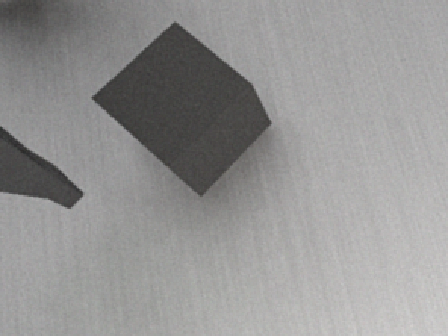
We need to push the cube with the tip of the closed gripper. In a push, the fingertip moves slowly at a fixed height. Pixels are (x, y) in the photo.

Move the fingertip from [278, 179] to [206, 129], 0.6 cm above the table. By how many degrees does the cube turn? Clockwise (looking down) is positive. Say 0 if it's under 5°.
0
